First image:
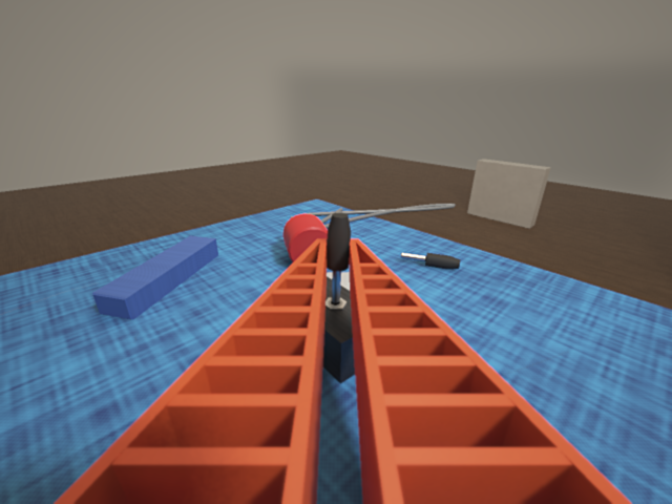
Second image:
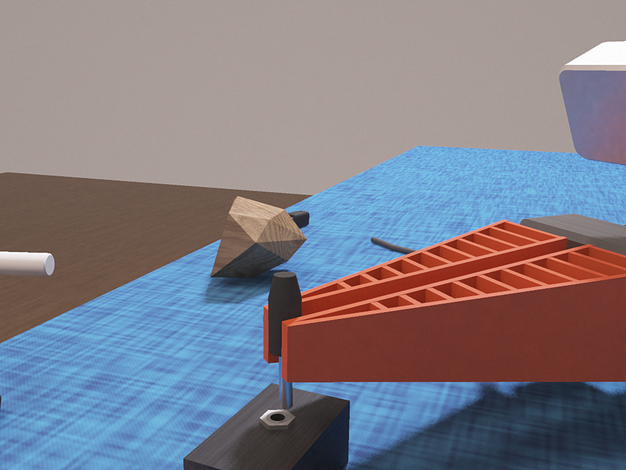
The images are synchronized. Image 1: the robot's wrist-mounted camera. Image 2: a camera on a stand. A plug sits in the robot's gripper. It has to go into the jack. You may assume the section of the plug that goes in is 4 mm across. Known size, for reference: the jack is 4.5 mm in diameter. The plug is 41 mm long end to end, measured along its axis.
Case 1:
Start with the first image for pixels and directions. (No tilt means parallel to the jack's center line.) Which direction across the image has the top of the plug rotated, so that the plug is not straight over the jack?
Right

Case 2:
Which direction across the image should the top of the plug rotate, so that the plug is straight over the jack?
Left

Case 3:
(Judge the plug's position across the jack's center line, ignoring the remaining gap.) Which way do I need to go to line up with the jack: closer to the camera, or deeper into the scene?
Deeper into the scene.

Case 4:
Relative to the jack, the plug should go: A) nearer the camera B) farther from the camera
B
